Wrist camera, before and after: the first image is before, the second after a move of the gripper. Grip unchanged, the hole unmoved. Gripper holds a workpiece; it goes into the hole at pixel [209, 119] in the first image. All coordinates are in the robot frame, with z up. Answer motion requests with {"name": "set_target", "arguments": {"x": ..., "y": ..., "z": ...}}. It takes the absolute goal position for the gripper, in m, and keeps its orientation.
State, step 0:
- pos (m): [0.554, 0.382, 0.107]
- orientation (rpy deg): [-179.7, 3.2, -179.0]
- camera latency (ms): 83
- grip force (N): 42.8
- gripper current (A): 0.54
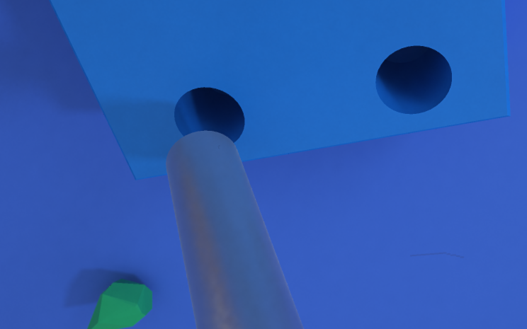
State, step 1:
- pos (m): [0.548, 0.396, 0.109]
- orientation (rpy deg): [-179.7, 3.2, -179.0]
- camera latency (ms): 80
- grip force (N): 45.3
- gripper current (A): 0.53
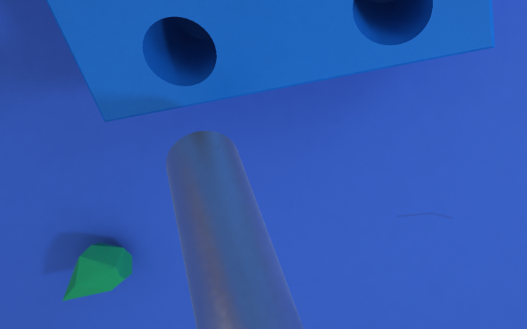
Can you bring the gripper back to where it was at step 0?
{"name": "set_target", "arguments": {"x": 0.554, "y": 0.382, "z": 0.107}}
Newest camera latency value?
80 ms
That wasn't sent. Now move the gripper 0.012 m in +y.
{"name": "set_target", "arguments": {"x": 0.548, "y": 0.408, "z": 0.109}}
